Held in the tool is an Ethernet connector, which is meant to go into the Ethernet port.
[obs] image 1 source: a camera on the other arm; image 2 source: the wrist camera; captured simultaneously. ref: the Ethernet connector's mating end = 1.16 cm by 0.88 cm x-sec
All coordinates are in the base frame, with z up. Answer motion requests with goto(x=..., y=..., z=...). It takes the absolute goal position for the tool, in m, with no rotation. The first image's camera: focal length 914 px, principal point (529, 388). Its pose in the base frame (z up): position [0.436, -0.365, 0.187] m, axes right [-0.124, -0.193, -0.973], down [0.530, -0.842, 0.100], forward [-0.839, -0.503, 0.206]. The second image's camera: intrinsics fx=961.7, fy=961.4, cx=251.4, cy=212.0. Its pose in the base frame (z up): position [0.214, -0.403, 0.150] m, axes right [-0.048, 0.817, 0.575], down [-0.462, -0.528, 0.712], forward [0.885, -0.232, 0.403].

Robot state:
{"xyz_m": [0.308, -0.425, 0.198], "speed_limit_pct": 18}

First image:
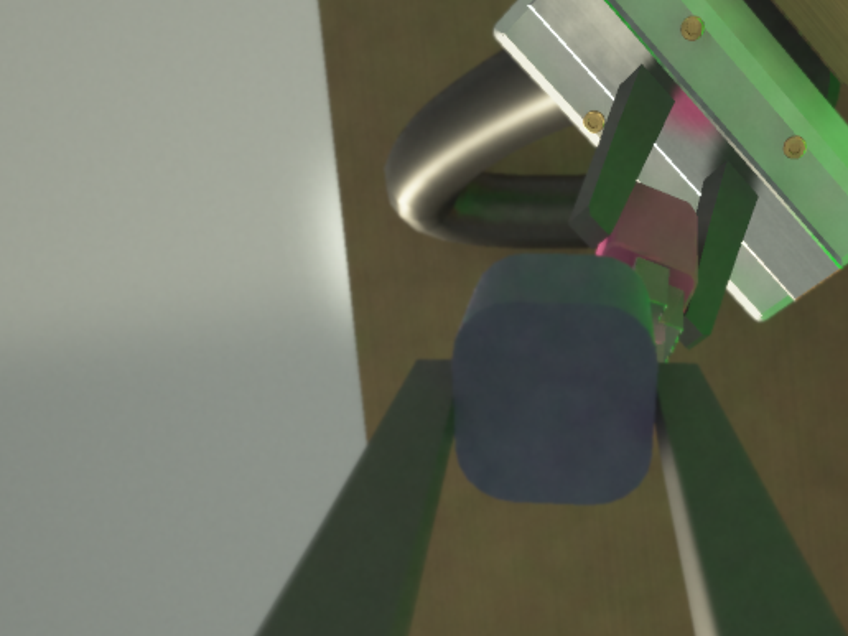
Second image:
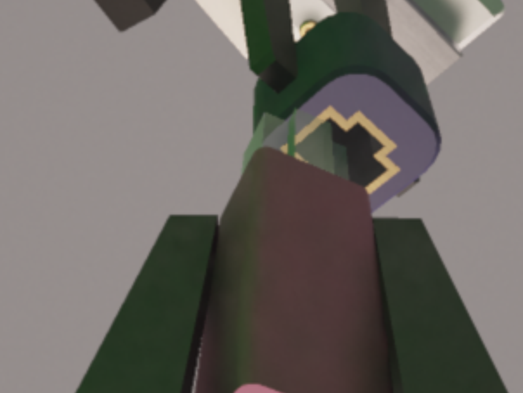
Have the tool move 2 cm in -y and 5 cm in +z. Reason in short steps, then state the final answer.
Now at [0.308, -0.425, 0.198]
Move by [0.000, -0.020, 0.050]
x: 0.308 + 0.000 = 0.308
y: -0.425 - 0.020 = -0.445
z: 0.198 + 0.050 = 0.248
Answer: goto(x=0.308, y=-0.445, z=0.248)
